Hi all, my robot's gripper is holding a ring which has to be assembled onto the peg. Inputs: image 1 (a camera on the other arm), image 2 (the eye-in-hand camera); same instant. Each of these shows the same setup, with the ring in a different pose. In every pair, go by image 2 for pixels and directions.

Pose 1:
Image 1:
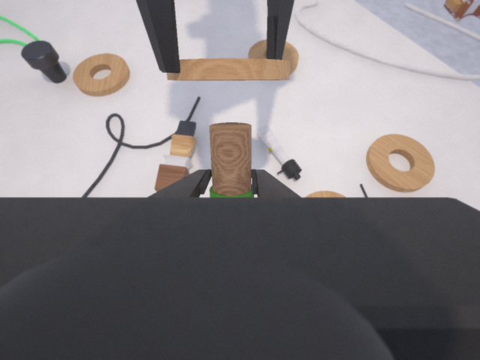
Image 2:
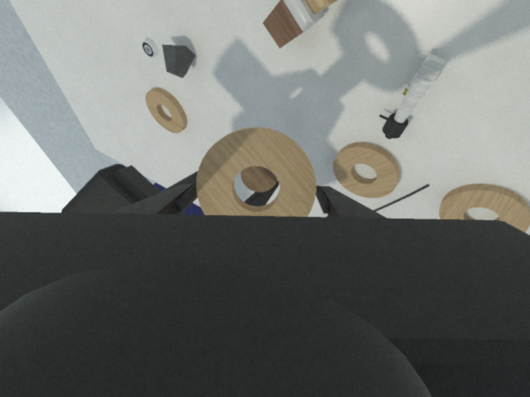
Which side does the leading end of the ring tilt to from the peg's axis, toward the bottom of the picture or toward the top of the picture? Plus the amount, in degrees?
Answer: 0°
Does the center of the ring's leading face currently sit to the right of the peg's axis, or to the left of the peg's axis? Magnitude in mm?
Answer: 0.0 mm
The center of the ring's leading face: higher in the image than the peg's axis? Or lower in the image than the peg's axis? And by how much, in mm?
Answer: 0.0 mm
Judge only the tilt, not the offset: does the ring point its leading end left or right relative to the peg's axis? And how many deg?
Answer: 0°

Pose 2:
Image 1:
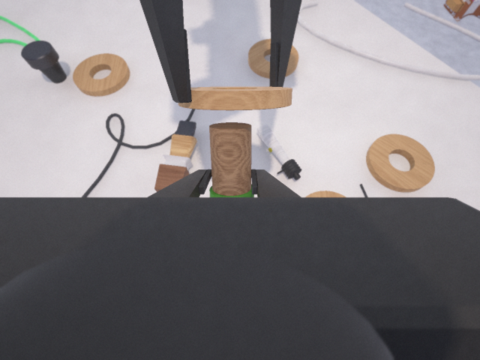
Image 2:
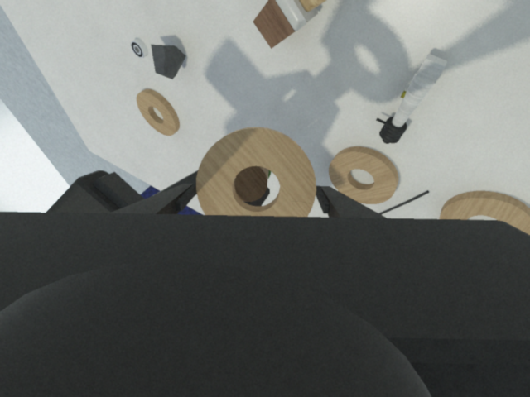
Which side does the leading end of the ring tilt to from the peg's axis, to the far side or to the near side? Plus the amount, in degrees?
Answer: 0°
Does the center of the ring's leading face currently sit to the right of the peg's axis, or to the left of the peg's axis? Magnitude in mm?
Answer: 5.1 mm right
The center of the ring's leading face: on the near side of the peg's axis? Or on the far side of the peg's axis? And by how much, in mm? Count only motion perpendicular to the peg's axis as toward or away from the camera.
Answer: 3.4 mm to the near side
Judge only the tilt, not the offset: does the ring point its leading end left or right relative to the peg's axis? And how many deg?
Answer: 0°

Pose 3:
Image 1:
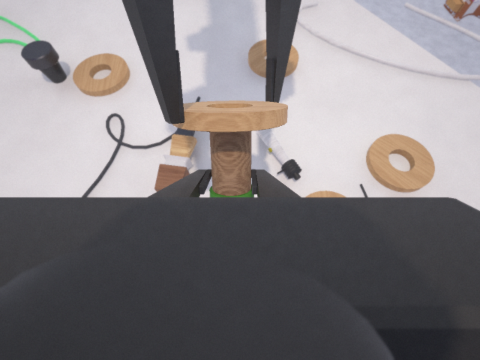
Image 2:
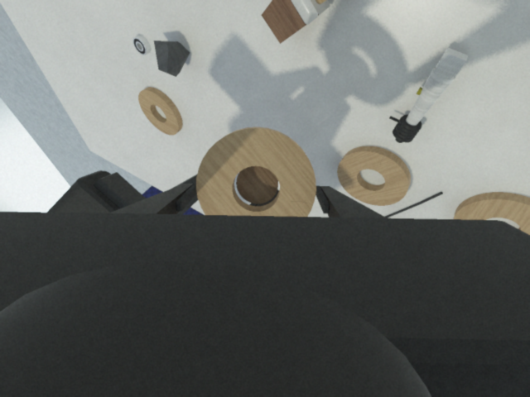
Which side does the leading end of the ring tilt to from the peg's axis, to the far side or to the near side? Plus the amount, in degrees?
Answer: 0°
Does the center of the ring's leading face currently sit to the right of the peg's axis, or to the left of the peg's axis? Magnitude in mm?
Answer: 0.1 mm right
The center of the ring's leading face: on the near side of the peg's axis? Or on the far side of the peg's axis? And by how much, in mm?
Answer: 0.1 mm to the near side
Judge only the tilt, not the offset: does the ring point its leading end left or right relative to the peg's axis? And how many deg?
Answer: 0°

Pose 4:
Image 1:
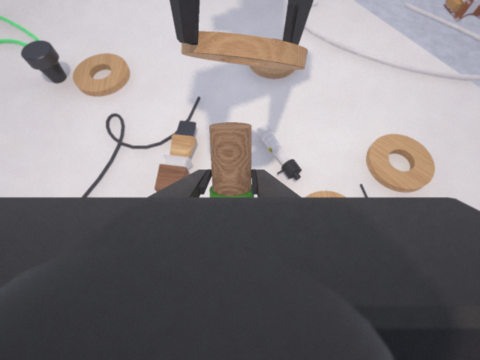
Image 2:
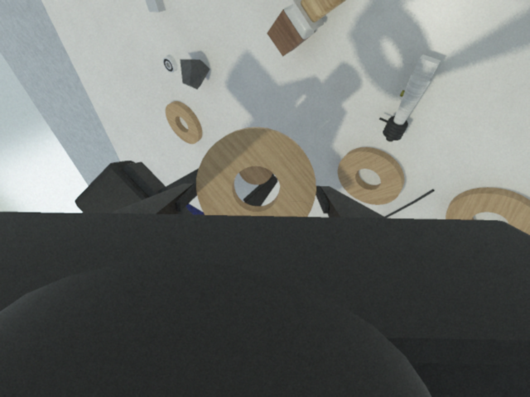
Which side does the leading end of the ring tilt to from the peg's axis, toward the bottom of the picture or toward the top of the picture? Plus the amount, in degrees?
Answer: 5° up
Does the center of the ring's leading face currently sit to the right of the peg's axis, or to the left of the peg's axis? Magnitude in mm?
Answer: 5.1 mm right
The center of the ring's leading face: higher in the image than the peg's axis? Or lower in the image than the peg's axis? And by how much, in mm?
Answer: 4.9 mm lower
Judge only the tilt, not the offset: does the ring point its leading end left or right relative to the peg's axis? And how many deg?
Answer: 5° left
